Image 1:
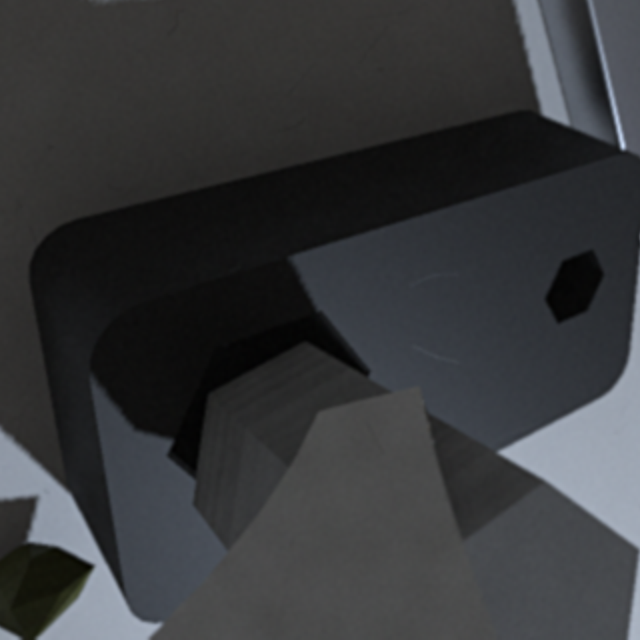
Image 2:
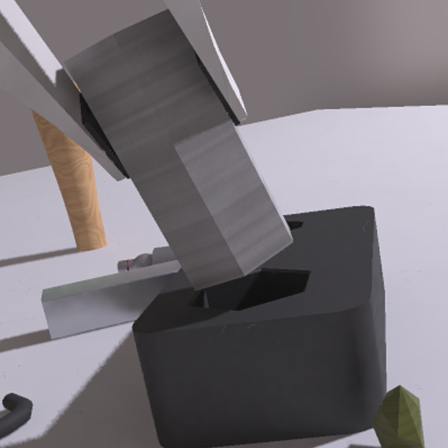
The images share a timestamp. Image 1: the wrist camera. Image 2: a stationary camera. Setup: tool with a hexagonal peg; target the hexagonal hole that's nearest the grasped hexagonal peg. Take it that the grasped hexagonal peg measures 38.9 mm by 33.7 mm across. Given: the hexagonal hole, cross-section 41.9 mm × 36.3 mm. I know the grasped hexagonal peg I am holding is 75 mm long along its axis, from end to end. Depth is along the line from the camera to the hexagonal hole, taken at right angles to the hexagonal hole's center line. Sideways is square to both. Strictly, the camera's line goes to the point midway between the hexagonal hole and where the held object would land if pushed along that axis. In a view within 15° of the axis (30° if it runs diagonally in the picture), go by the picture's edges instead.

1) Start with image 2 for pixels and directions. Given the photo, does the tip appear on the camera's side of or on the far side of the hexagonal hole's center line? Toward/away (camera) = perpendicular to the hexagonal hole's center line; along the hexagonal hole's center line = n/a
camera's side
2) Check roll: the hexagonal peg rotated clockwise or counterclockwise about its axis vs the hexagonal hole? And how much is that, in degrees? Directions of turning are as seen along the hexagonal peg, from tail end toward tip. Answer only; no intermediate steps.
10° counterclockwise
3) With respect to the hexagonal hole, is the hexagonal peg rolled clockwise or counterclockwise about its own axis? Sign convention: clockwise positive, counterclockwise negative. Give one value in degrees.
-10
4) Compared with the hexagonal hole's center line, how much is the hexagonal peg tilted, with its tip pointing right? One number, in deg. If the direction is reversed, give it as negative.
17
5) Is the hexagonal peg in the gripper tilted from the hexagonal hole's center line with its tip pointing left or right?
right
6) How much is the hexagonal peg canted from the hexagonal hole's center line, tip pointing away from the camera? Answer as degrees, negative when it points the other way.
1
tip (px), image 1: x=290, y=445
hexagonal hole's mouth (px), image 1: x=275, y=410
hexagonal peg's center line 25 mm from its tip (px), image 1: x=345, y=493
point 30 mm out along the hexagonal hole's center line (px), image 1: x=355, y=499
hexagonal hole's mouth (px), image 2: x=250, y=287
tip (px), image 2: x=243, y=257
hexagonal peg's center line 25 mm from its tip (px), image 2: x=206, y=188
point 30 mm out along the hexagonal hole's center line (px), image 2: x=234, y=197
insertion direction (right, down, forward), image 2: [0.14, 0.95, 0.29]
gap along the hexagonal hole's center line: 10.9 mm
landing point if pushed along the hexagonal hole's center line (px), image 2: x=249, y=290
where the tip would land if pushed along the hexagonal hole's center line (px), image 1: x=264, y=415
